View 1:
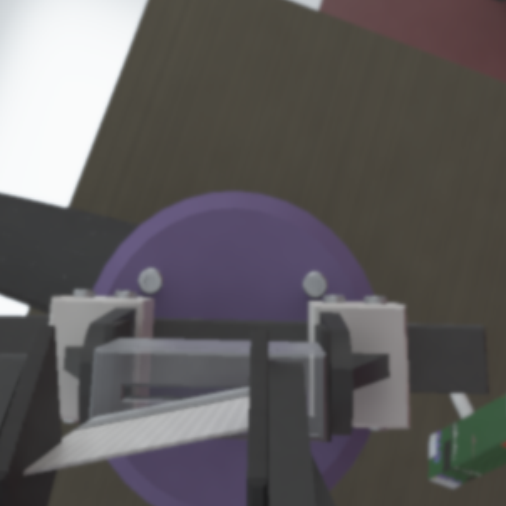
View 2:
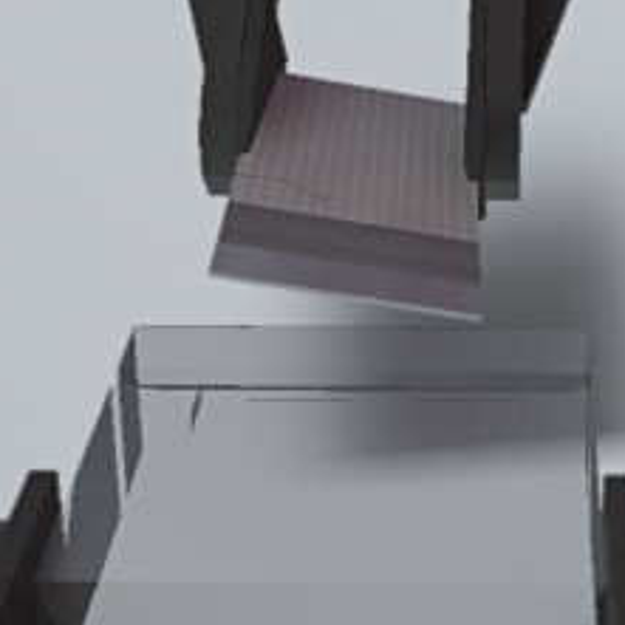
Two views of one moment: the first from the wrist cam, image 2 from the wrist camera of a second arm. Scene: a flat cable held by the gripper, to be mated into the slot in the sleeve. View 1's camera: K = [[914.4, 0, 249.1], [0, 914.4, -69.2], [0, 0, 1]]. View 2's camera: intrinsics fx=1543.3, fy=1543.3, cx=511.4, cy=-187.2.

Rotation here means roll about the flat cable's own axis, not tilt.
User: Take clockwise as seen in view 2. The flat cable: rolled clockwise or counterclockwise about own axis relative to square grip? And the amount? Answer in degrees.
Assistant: 11.5° clockwise
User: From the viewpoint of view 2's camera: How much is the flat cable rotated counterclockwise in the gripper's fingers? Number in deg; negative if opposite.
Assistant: -11.5
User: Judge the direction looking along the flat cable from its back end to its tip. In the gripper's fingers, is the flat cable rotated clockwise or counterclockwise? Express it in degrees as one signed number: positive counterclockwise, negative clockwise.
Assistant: 11.5
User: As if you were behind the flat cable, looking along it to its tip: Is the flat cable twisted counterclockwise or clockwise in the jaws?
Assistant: counterclockwise
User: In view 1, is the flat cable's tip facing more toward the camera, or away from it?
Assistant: away
